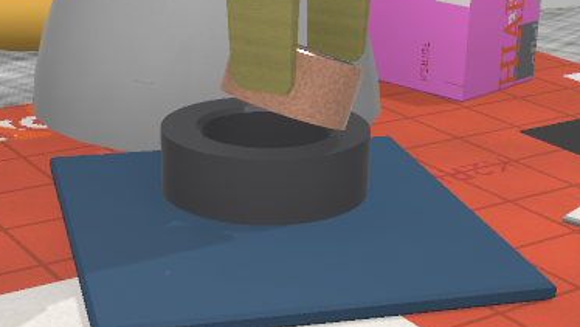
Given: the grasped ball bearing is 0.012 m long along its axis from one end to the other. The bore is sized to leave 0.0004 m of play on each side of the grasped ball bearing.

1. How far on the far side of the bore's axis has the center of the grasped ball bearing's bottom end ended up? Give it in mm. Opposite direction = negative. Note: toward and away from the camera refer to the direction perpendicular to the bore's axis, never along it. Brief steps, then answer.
Lower end at (282, 108), bore at (266, 125)
Gap along the axis ≈ 6.0 mm
Pushed straight in, it lands at (281, 139)
Its miss has a component of 13.5 px toward the camera
Scale that way ≈ 1.61 px/mm
Offset = 13.5 / 1.61 = 8.4 mm
Answer: -8.4
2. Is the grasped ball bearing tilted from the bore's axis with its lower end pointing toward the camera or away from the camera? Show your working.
If it were straight, the grasped ball bearing would be seen about 73° from end-on
It's seen about 85° from end-on
Its tail end leans 85 - 73 = 12° away from the camera, so its lower end points toward the camera
Answer: toward
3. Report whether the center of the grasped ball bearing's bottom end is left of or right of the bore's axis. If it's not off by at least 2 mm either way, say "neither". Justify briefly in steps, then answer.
Lower end at (282, 108), bore at (266, 125)
Gap along the axis ≈ 6.0 mm
Pushed straight in, it lands at (281, 139)
Its miss has a component of 15.8 px right
Scale that way ≈ 5.29 px/mm
Offset = 15.8 / 5.29 = 3.0 mm
Answer: right
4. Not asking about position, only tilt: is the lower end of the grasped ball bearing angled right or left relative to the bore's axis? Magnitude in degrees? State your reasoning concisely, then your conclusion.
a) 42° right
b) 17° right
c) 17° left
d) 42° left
Lower end at (282, 108)
10 mm back along its center line: (299, 55)
If it were straight, that would be at (283, 54)
The difference has a component of 16.0 px right
At about 5.51 px/mm, that's 16.0 / 5.51 = 2.9 mm
Its tail end leans asin(2.9 / 10) = 17° that way, so its lower end points left
Answer: c
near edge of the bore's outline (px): (265, 146)
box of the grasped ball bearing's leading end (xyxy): [219, 87, 344, 129]
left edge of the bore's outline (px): (200, 124)
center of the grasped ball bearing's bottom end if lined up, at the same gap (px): (266, 95)
